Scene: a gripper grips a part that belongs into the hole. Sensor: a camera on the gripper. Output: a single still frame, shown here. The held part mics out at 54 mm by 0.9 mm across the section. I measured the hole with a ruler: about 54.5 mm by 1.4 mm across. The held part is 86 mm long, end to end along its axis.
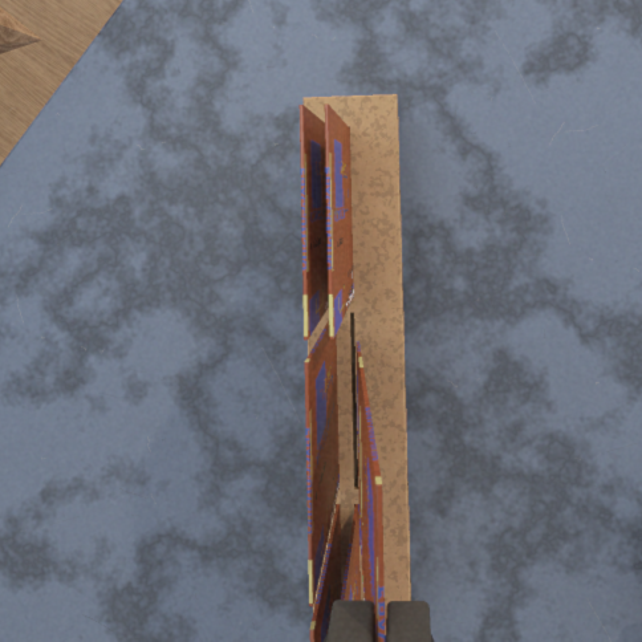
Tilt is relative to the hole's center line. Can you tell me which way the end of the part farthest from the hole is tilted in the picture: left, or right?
Right
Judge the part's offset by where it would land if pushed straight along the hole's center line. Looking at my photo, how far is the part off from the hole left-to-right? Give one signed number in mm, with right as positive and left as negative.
+3.6 mm
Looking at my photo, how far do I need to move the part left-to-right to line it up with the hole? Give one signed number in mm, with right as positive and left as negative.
-3.6 mm
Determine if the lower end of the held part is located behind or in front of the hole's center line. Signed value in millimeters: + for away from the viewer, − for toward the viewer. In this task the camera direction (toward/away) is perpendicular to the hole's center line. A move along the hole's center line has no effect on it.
5.3
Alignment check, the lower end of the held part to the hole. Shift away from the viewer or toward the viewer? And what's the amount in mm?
5.3 mm toward
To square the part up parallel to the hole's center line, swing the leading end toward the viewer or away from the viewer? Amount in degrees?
2° toward
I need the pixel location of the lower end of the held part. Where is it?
[359, 434]
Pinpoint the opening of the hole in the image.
[354, 400]
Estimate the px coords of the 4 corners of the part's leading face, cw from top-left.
[356, 346], [359, 346], [362, 524], [359, 524]
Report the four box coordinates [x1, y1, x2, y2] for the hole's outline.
[350, 315, 358, 486]
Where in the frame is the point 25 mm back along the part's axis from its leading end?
[363, 475]
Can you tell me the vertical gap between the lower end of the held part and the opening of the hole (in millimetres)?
11.2
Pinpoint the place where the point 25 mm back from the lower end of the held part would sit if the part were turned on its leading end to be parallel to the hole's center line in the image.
[351, 476]
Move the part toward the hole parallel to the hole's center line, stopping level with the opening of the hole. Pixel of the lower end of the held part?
[362, 419]
